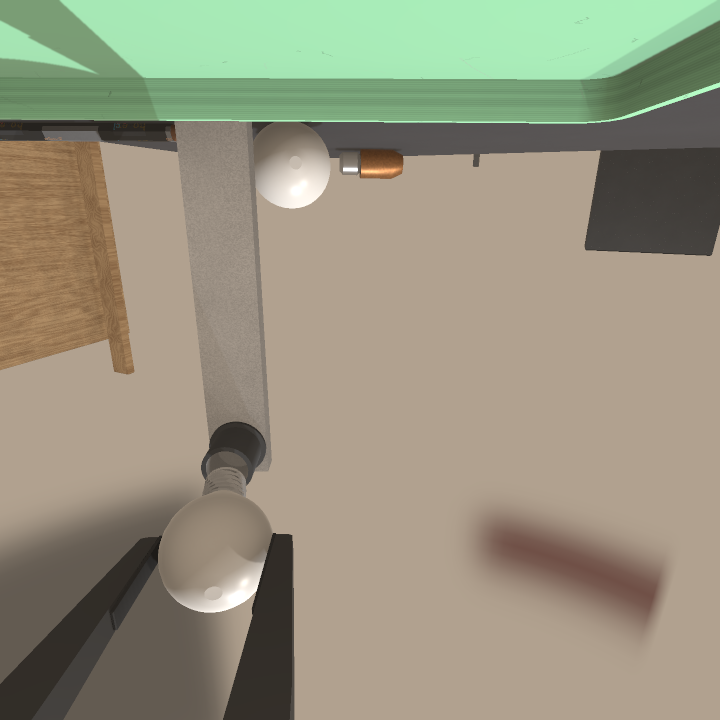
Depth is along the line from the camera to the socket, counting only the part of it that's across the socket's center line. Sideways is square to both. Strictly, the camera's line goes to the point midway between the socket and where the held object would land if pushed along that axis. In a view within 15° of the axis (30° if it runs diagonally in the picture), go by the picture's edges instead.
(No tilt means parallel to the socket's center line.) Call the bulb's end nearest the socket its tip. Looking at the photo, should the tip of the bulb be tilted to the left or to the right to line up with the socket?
To the right.
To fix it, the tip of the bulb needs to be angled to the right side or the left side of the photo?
It needs to be angled to the right side.
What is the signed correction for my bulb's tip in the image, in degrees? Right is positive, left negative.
10°
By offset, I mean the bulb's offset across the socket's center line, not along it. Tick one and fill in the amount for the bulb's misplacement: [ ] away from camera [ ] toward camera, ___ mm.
Away from camera, 2.8 mm
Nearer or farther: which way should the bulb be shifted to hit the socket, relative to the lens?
Nearer
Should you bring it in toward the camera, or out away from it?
In toward the camera
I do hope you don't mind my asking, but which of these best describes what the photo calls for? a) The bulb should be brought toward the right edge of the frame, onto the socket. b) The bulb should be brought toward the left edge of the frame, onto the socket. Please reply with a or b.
b
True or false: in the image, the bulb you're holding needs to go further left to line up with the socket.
True
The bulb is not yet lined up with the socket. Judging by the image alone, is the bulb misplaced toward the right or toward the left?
Toward the right
